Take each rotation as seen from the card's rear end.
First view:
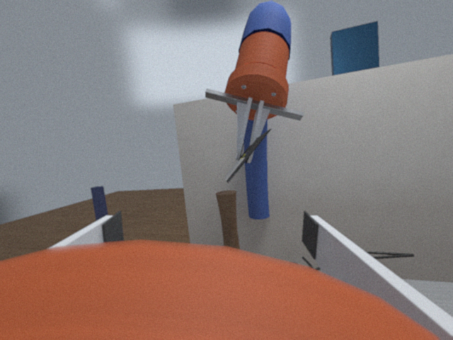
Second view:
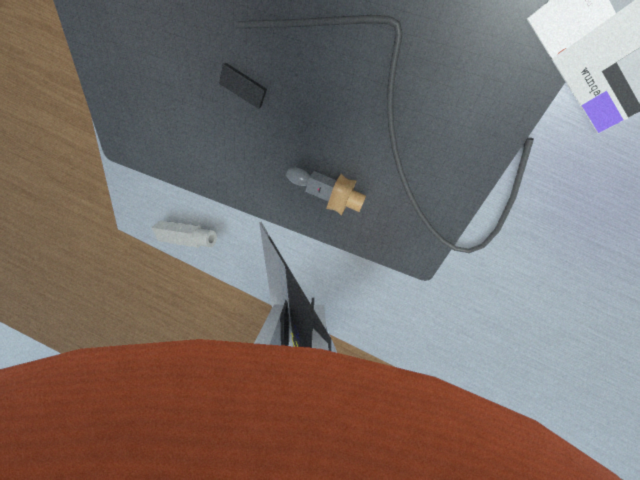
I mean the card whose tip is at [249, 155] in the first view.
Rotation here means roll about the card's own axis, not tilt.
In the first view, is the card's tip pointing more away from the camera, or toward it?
Toward

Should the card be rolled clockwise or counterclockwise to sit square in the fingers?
Clockwise

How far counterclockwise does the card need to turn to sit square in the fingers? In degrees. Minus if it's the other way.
-25
